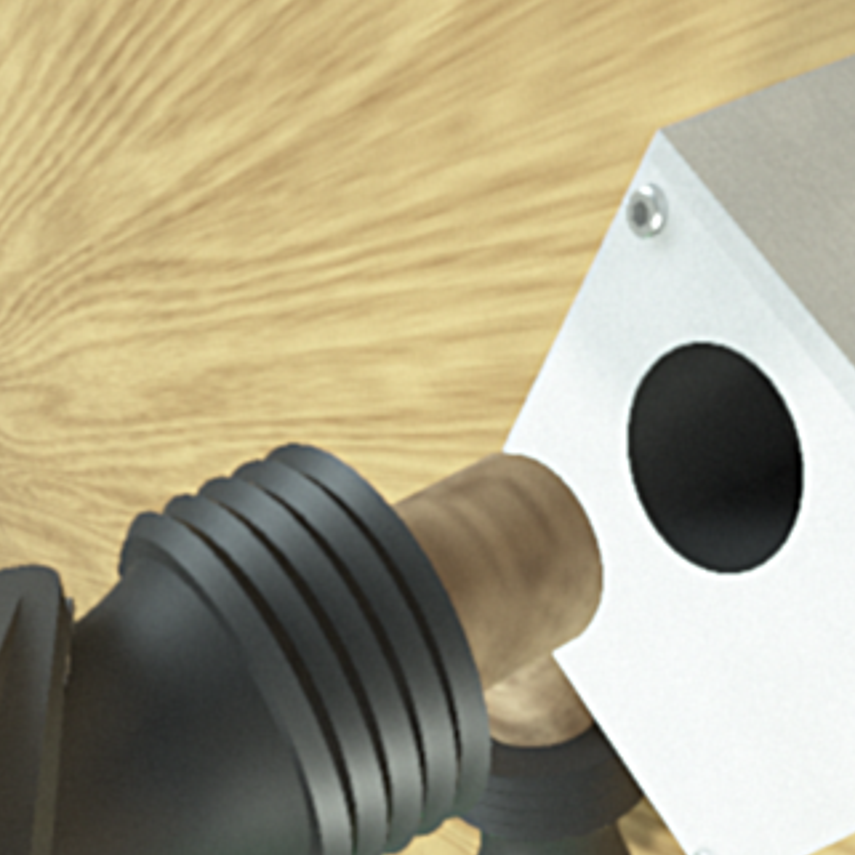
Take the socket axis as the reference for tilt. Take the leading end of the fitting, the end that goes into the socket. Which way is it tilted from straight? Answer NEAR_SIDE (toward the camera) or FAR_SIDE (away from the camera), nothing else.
FAR_SIDE

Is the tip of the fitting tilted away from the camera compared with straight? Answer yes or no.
yes

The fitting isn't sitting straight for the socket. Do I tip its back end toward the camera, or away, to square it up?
Away

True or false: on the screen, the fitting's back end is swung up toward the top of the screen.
False

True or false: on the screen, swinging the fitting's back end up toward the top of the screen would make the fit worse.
False

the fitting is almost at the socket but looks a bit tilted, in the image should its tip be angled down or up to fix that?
its tip should be angled down.

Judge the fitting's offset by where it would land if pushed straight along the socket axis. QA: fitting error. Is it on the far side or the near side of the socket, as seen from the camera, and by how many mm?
Far side, 2.7 mm
